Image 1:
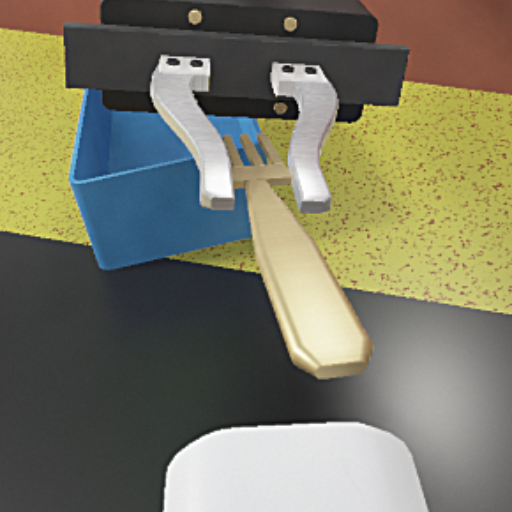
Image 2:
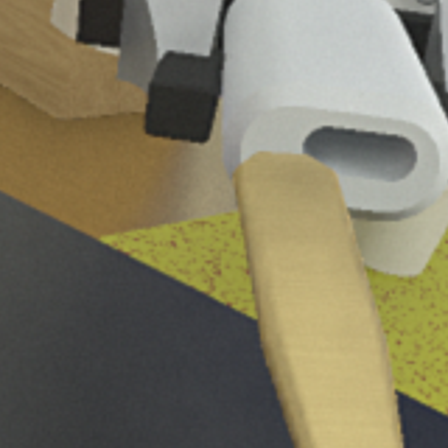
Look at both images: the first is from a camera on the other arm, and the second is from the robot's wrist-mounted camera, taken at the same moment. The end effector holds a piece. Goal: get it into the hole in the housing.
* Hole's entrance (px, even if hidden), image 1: (270, 453)
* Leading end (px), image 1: (340, 369)
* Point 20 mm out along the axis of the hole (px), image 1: (260, 336)
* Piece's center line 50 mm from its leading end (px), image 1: (273, 221)
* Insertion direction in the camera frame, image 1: [0.06, 0.49, -0.87]
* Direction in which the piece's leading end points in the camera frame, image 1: [0.18, 0.33, -0.93]
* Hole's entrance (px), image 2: (359, 154)
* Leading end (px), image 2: (281, 161)
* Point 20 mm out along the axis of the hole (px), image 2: (374, 212)
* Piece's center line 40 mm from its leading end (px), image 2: (331, 374)
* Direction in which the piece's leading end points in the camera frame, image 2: [-0.04, -0.65, 0.76]
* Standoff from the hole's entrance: 11 mm
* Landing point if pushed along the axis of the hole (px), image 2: (278, 131)
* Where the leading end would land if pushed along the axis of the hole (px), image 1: (355, 440)
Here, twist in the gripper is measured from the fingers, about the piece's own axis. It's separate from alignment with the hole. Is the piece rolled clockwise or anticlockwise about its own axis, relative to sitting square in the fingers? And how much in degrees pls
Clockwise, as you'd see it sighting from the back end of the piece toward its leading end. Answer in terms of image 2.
Clockwise, 5°
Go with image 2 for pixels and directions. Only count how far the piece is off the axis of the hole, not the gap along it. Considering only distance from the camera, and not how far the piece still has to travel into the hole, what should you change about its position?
Move it farther from the camera
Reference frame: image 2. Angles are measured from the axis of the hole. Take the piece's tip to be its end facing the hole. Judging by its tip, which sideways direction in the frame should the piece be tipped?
Right
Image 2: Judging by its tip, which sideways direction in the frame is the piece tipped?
Left
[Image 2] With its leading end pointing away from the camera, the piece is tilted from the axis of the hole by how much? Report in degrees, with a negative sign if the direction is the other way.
-12
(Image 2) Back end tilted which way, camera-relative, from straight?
Away from the camera.
